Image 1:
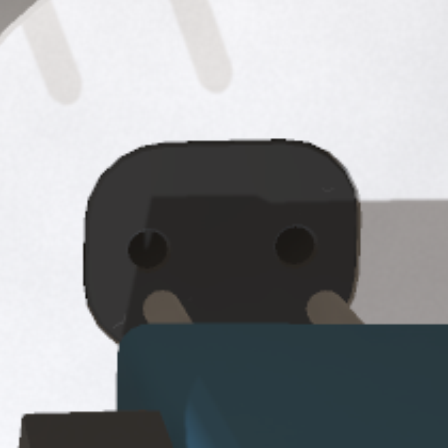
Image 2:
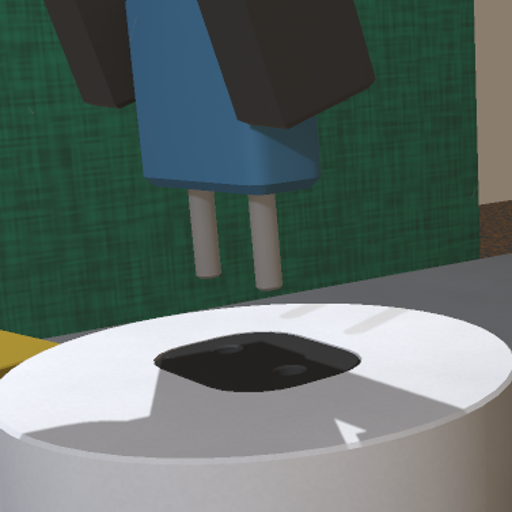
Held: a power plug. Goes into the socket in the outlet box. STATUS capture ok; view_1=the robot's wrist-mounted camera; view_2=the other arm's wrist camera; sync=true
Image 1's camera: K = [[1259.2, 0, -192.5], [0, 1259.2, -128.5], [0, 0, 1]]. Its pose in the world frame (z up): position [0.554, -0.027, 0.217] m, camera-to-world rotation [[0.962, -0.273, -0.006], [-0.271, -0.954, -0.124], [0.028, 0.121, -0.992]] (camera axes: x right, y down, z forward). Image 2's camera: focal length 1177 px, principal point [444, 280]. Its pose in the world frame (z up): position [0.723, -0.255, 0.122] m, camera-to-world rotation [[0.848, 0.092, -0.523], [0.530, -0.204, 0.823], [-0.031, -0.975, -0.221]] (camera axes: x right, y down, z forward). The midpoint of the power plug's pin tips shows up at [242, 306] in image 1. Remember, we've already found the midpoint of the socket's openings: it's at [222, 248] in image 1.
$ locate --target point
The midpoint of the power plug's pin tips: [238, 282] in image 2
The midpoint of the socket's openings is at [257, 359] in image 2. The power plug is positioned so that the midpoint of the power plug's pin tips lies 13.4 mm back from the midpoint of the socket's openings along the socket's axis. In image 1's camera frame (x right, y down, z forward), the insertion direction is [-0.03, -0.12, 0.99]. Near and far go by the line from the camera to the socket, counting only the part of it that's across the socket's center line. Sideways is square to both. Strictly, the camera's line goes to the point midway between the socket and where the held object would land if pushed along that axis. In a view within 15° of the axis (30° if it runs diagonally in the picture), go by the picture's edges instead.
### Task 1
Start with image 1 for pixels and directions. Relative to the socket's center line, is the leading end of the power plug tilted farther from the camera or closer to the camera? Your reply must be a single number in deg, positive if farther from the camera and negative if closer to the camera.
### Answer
2
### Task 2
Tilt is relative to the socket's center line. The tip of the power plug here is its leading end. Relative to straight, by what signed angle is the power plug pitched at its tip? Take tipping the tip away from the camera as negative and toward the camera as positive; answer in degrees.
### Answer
-2°
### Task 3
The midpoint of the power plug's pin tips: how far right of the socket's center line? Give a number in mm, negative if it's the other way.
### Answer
-2.6
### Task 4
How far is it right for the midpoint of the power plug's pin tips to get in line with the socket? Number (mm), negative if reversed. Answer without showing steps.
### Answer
2.6
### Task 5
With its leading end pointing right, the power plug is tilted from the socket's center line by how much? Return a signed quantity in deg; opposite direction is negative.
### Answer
2
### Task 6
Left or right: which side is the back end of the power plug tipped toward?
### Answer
Left
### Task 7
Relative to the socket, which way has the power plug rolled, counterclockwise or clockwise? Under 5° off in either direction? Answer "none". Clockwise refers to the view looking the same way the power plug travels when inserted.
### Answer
none
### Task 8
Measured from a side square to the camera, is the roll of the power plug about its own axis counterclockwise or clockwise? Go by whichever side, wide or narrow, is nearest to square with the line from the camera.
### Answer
clockwise
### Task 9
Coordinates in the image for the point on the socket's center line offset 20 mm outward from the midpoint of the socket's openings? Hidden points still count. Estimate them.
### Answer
[285, 323]
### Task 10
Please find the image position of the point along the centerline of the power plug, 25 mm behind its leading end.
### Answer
[327, 425]
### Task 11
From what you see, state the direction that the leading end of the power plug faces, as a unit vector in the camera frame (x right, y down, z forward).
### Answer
[0.01, -0.12, 0.99]
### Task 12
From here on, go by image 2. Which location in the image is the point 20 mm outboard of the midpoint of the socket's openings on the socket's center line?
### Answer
[249, 245]
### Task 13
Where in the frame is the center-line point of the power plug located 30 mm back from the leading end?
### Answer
[222, 105]
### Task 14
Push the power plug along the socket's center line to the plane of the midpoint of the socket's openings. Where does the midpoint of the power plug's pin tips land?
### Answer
[243, 357]
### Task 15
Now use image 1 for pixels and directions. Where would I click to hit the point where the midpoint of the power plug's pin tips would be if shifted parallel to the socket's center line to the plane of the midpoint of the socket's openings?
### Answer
[203, 257]
